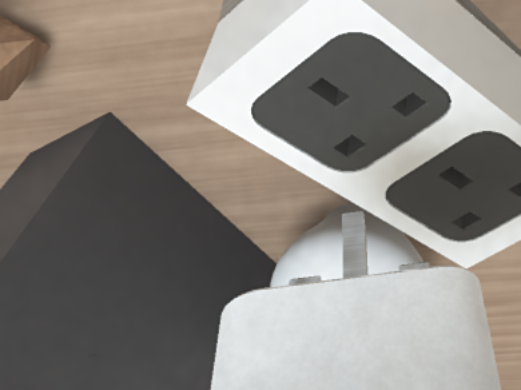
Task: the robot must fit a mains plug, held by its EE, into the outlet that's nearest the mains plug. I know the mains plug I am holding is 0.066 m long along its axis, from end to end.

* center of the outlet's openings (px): x=351, y=108
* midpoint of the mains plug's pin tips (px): x=357, y=247
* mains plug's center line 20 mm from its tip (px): x=360, y=350
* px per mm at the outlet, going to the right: 4.0
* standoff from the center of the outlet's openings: 40.6 mm
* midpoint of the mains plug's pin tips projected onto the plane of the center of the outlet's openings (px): x=369, y=98
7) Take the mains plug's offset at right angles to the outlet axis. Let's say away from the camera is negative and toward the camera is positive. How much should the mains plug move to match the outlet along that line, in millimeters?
-4.2 mm
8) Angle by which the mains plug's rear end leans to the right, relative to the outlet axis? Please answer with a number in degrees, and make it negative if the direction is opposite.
6
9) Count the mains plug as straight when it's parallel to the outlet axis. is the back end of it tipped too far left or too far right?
right
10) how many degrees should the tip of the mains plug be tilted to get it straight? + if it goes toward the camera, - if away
+2°
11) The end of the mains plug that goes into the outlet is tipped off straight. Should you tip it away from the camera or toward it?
toward
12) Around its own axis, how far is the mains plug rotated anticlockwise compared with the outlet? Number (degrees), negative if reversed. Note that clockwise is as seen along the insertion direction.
-43
